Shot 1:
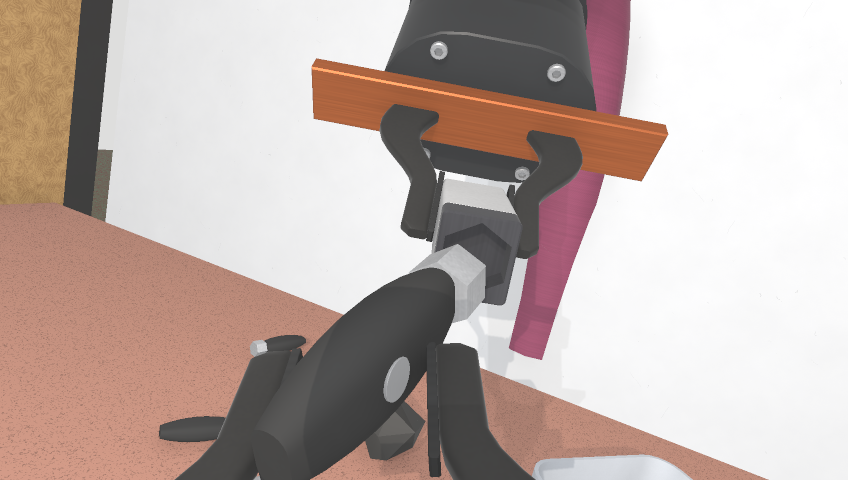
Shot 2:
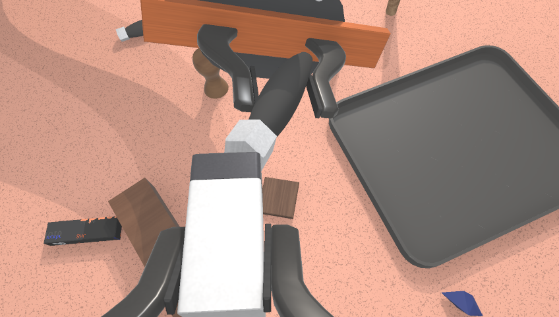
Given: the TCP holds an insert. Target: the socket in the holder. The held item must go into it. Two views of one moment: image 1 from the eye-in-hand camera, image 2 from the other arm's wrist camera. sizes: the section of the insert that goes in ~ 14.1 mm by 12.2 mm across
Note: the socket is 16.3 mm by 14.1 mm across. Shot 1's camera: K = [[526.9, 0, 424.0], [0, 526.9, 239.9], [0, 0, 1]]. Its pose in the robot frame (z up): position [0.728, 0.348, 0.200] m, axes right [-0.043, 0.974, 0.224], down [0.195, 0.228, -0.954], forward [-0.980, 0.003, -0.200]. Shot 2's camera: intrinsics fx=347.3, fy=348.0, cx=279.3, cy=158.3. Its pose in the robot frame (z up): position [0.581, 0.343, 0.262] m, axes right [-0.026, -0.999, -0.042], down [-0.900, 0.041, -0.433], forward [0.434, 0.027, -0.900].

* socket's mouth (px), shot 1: (474,259)
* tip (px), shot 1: (458,274)
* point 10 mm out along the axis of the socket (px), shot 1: (477,276)
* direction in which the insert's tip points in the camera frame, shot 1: [0.47, -0.37, 0.80]
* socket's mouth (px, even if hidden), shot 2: (230,170)
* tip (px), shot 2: (242,156)
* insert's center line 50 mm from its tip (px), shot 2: (300,67)
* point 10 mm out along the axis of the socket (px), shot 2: (230,140)
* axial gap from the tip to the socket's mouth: 5 mm
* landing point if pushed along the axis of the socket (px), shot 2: (242,173)
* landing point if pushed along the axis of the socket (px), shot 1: (457,265)

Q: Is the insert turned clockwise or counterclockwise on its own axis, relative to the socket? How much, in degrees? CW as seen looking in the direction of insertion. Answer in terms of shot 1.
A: counterclockwise, 9°

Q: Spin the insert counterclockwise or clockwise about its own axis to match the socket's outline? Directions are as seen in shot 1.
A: clockwise

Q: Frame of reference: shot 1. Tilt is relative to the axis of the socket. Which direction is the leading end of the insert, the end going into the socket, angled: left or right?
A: right

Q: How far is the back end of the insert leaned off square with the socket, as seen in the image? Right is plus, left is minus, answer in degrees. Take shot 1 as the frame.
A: -27°

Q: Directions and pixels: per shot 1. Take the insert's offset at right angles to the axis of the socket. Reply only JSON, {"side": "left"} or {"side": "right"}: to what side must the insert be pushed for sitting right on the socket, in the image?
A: {"side": "right"}

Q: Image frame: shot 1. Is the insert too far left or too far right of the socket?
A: left

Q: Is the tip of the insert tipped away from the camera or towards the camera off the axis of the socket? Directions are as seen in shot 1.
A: towards

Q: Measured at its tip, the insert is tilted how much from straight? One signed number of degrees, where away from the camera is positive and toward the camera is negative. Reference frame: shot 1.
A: -4°

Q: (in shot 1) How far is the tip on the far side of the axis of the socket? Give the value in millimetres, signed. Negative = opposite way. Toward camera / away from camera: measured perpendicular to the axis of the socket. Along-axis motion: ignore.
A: +1

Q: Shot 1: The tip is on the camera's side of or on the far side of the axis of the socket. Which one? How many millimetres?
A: far side, 1 mm
